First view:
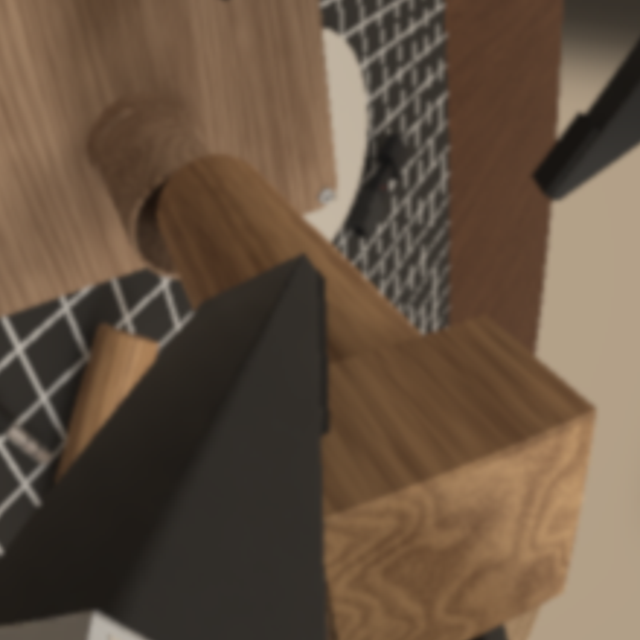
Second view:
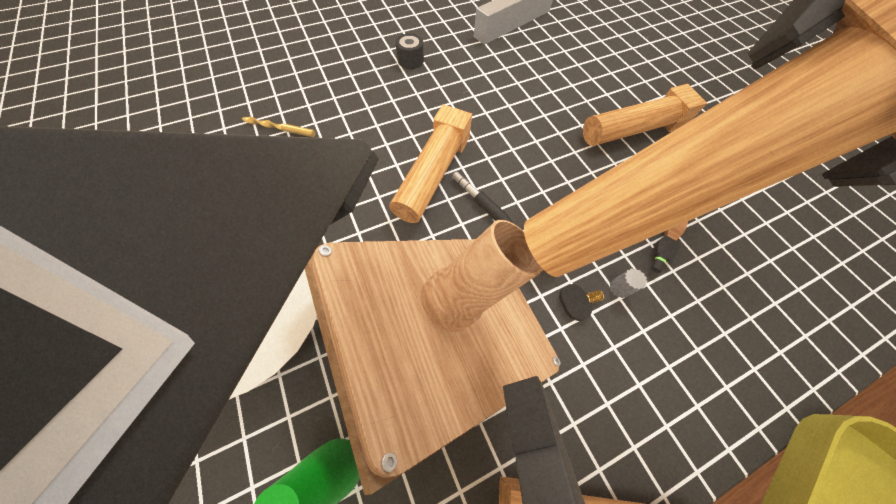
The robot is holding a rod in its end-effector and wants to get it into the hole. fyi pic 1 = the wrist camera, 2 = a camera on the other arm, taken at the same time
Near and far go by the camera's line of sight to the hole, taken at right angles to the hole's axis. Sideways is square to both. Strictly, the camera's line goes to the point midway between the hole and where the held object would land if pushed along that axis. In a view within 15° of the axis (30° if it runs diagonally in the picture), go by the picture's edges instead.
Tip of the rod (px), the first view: (215, 210)
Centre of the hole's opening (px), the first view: (190, 225)
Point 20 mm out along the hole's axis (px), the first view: (215, 265)
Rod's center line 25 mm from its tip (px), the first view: (243, 252)
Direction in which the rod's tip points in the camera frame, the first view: [-0.35, -0.39, 0.85]
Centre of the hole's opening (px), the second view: (517, 246)
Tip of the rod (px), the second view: (544, 247)
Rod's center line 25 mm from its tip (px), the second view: (605, 215)
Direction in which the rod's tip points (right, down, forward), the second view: [-0.65, 0.43, 0.63]
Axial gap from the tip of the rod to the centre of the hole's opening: 12.3 mm
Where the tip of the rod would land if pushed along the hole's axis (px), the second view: (522, 263)
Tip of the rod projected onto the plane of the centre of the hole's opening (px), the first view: (199, 188)
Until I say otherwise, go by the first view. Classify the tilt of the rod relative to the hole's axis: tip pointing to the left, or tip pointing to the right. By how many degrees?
5° right
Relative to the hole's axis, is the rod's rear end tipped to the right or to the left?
Left
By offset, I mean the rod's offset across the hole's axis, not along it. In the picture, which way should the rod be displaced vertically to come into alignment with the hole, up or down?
Down
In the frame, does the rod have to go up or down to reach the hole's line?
It has to go down in the frame.
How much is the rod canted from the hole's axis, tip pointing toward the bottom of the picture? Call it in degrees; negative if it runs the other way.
8
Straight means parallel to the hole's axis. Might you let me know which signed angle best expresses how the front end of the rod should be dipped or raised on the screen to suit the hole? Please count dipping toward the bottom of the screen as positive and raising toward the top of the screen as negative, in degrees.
-8°
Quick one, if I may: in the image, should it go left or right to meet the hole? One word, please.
left
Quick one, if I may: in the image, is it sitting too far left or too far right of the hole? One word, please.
right
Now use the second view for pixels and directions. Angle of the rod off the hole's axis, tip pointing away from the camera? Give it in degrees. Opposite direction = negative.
-1
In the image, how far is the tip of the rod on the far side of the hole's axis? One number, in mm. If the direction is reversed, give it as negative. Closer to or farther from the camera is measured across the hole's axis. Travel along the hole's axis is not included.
-6.5
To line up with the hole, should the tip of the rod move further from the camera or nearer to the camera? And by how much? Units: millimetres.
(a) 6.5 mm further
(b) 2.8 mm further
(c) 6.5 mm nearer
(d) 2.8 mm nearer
a
